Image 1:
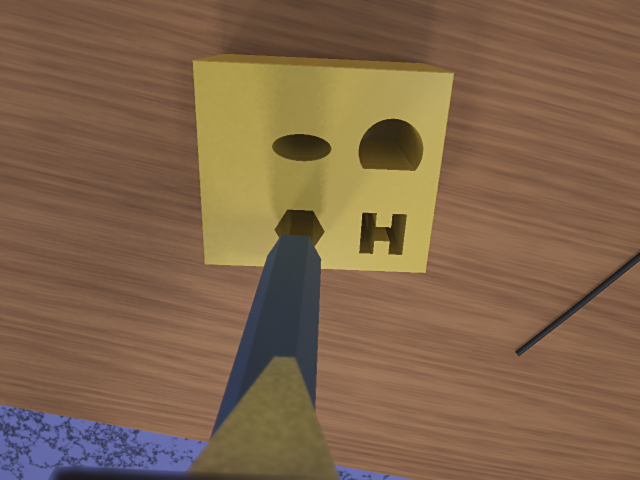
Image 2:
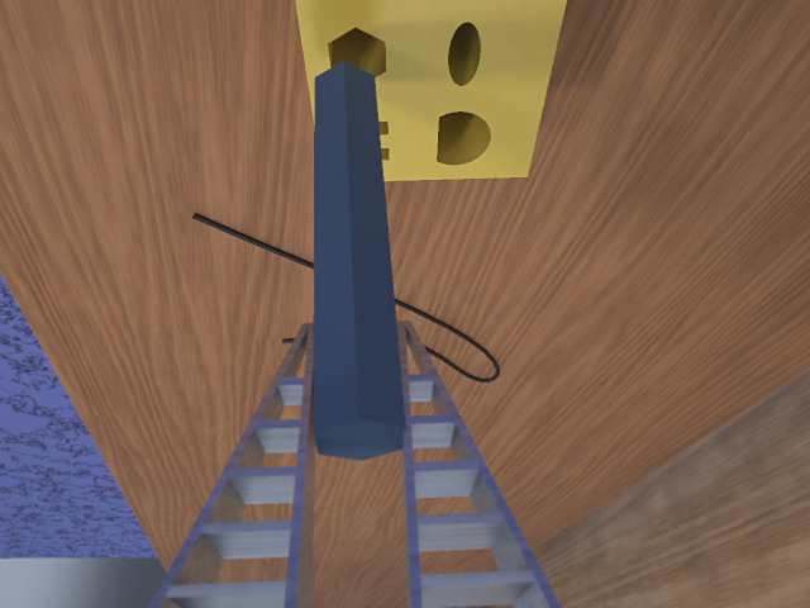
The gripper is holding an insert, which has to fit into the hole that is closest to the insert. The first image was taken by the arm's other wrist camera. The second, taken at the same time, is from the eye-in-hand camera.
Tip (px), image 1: (294, 257)
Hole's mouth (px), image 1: (299, 230)
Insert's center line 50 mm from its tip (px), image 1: (281, 328)
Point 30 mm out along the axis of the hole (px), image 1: (295, 263)
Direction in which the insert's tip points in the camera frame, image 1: [0.01, -0.36, 0.93]
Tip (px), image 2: (345, 91)
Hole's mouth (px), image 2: (357, 57)
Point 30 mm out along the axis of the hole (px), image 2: (357, 121)
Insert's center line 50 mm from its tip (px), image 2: (351, 216)
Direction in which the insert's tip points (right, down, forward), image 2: [-0.09, -0.82, 0.57]
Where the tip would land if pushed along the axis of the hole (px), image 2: (346, 55)
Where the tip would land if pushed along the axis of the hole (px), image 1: (296, 238)
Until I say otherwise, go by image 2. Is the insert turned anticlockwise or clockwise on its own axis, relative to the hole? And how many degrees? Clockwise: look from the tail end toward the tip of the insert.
Clockwise, 1 degree
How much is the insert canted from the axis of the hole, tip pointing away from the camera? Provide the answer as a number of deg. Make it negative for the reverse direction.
1
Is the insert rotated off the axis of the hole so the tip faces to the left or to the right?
Left
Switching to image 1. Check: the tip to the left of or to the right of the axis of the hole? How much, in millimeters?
Left, 0.8 mm
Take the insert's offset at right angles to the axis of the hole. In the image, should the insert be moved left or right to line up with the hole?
Right
